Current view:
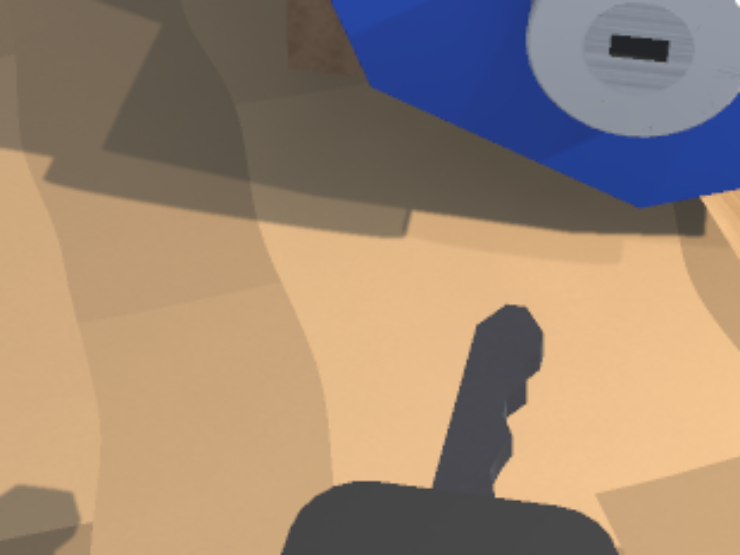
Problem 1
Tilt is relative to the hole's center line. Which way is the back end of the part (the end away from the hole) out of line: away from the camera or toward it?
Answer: Away from the camera

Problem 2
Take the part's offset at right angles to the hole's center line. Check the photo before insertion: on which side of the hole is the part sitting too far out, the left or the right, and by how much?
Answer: The left, 9 mm

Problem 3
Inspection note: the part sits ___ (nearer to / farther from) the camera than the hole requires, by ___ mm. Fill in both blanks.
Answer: Farther from, 1 mm

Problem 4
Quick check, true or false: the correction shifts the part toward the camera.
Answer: True

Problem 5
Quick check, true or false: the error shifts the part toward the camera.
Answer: False

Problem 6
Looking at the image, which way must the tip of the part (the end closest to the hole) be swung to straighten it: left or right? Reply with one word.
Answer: left

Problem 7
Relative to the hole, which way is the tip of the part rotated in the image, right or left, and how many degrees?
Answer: Right, 4 degrees
